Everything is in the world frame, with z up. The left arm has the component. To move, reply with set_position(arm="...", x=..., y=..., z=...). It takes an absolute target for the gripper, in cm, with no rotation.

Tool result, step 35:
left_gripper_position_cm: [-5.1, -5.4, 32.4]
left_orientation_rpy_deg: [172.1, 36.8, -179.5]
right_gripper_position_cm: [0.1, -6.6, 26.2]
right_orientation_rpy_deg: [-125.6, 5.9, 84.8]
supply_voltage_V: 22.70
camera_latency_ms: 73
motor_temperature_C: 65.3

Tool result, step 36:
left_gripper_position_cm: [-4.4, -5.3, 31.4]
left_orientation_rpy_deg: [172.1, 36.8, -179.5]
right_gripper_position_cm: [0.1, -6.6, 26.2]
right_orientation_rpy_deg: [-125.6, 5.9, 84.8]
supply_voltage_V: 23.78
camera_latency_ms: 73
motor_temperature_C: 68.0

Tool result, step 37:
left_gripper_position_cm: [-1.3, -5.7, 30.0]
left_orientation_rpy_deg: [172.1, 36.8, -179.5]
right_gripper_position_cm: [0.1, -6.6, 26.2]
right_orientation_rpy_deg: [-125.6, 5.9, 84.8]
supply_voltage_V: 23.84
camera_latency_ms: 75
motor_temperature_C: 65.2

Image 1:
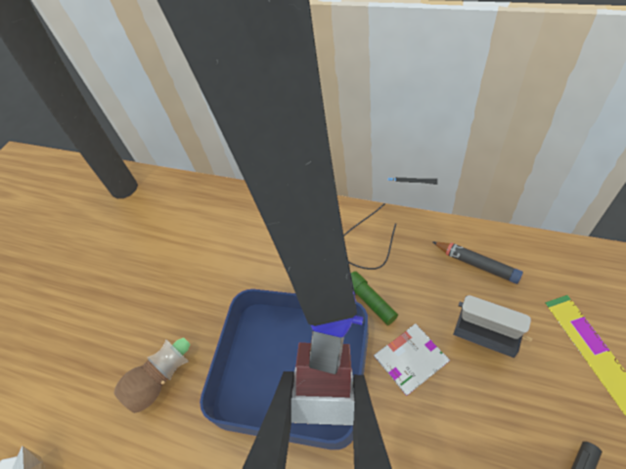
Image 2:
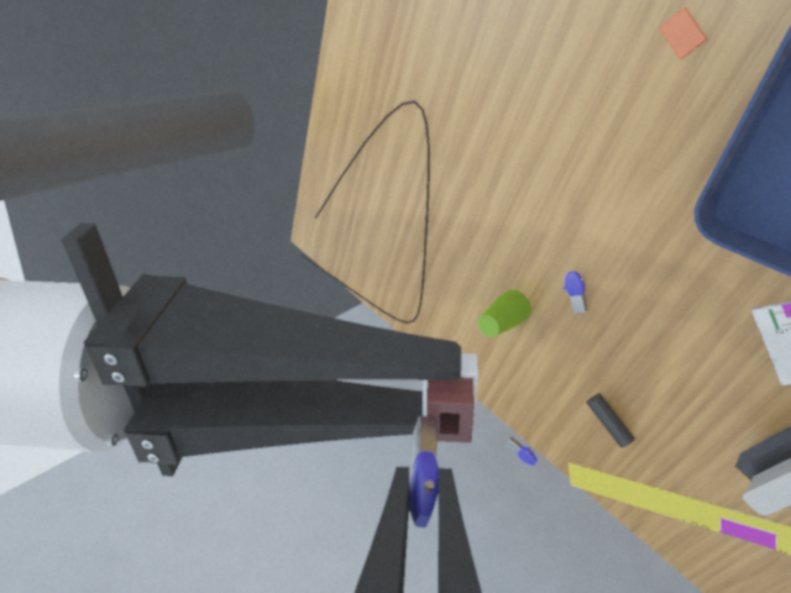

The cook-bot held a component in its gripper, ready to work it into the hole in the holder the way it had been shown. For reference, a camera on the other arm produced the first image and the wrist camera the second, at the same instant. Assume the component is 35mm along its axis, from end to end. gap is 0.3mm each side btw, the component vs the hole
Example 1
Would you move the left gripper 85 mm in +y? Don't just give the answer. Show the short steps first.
Now at [-1.3, -5.7, 30.0]
Move by [0.0, 8.5, 0.0]
x: -1.3 + 0.0 = -1.3
y: -5.7 + 8.5 = 2.8
z: 30.0 + 0.0 = 30.0
Final answer: set_position(arm="left", x=-1.3, y=2.8, z=30.0)
